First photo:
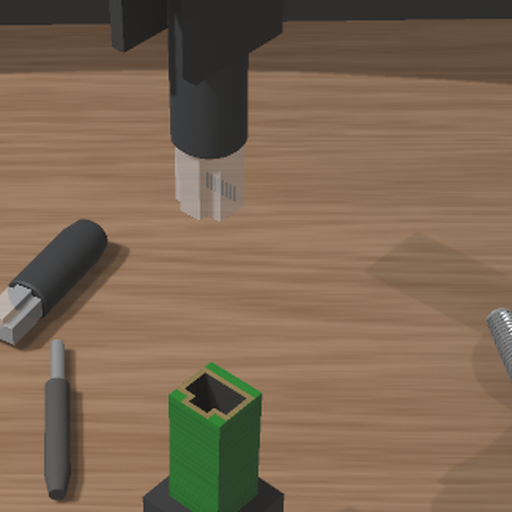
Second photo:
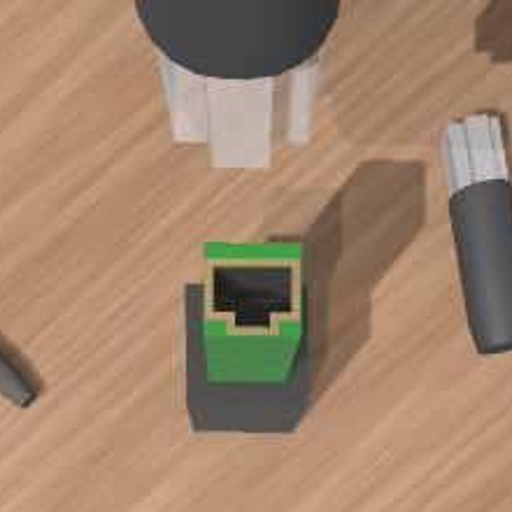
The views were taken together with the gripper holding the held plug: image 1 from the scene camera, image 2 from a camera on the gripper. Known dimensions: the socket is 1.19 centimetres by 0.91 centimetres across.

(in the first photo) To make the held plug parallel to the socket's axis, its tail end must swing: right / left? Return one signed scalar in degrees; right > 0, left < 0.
1
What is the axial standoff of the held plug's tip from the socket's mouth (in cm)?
5.04
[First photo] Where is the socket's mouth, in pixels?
(215, 393)
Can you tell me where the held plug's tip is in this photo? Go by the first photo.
(209, 203)
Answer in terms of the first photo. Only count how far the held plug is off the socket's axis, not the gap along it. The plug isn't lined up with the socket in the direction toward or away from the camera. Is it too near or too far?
Too far
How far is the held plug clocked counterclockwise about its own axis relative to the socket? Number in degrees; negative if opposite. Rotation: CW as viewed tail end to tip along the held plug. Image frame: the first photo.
-1
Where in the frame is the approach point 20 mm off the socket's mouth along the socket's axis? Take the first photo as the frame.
(216, 325)
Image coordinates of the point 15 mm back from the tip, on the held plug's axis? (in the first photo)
(208, 139)
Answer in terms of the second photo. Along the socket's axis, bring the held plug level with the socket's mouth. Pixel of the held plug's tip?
(235, 288)
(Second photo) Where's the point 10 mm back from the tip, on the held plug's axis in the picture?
(239, 33)
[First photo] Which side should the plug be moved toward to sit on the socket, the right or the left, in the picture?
right
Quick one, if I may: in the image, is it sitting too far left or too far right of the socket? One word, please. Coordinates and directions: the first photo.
left
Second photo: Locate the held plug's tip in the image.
(241, 106)
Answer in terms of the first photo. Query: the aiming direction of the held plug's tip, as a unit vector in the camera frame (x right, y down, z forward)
[0.07, 0.76, 0.65]
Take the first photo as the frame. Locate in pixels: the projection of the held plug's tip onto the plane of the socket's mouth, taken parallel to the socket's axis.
(206, 387)
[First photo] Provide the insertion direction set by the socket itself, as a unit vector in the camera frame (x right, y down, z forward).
[0.06, 0.74, 0.67]
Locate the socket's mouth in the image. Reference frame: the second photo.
(252, 289)
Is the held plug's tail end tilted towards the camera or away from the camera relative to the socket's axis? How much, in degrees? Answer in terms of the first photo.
2° away
